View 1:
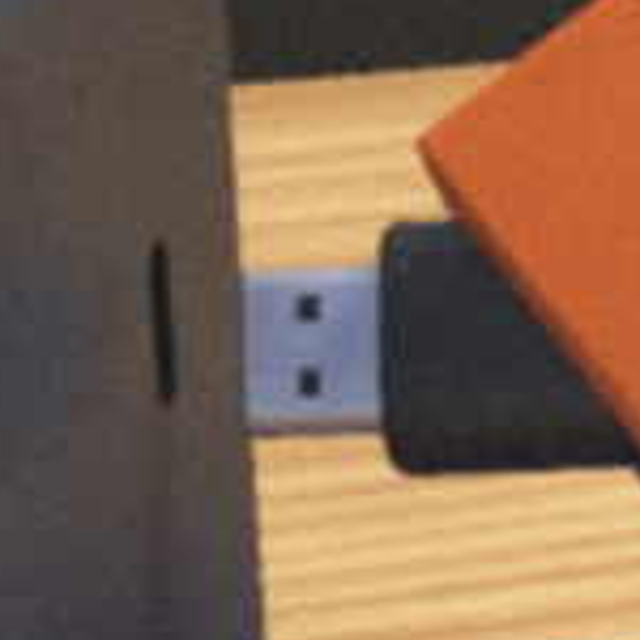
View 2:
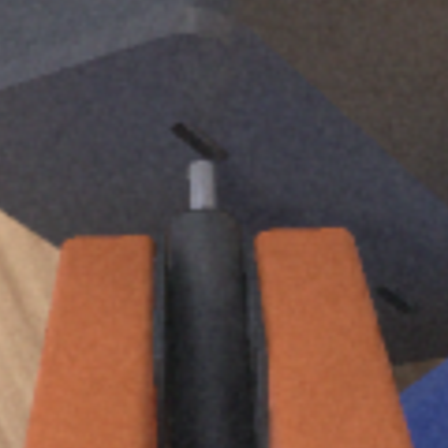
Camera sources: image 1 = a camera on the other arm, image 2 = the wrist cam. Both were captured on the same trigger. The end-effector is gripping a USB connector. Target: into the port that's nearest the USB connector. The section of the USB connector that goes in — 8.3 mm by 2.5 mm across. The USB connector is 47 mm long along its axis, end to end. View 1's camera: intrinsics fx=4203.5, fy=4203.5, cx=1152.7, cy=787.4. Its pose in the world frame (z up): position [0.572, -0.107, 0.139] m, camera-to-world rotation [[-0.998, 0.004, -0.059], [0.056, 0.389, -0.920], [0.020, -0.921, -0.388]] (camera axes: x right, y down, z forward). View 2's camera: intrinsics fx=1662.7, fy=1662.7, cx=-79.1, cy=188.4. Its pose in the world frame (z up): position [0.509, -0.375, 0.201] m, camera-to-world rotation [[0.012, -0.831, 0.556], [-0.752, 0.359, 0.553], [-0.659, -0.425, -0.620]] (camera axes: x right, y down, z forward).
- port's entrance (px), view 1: (162, 325)
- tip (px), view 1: (244, 354)
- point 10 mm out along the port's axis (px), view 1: (364, 336)
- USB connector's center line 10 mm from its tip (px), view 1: (452, 347)
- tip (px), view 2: (202, 183)
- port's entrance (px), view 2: (200, 142)
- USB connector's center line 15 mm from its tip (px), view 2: (207, 310)
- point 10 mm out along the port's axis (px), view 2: (193, 230)
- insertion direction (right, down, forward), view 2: [0.14, -0.88, 0.45]
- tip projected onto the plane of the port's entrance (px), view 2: (204, 148)
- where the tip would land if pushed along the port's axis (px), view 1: (162, 350)
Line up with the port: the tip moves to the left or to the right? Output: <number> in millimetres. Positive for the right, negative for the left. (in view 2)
-0.5
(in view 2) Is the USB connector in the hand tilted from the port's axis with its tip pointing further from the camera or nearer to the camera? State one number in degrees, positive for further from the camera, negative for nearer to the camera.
7
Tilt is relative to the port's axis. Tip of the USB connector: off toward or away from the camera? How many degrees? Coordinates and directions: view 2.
Away, 7°
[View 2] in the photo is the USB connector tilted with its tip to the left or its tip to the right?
left
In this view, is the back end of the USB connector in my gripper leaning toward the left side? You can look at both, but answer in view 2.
No
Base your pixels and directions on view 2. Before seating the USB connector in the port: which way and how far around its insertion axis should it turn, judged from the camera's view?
counterclockwise 32°
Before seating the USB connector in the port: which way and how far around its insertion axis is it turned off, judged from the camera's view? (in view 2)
clockwise 32°
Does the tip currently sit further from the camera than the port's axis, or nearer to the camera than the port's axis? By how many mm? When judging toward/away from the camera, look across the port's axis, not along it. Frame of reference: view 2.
1.1 mm further
